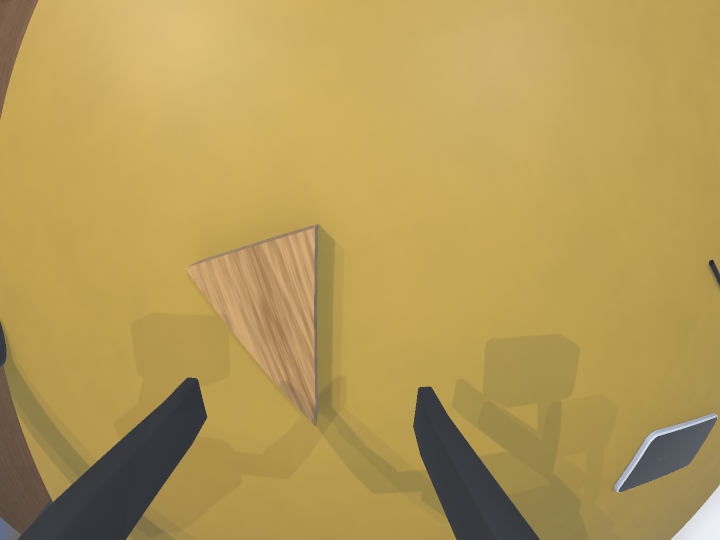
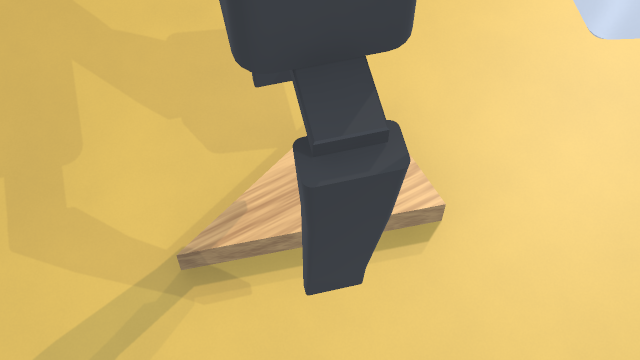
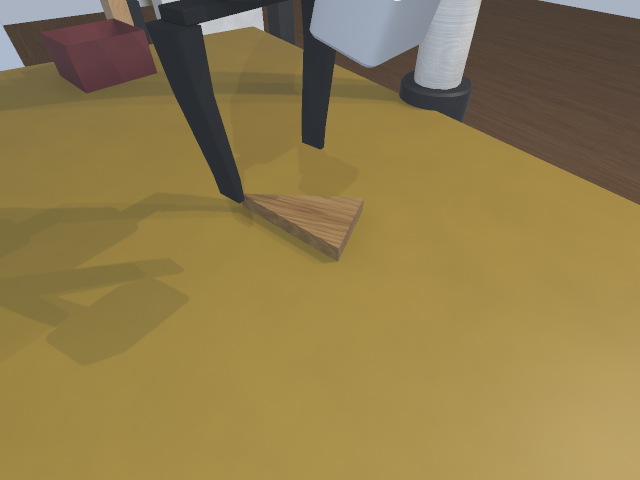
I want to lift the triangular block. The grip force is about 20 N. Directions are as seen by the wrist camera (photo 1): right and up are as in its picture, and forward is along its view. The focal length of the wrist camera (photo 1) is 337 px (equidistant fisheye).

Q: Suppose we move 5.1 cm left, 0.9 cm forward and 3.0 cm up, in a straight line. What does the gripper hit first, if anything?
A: Nothing
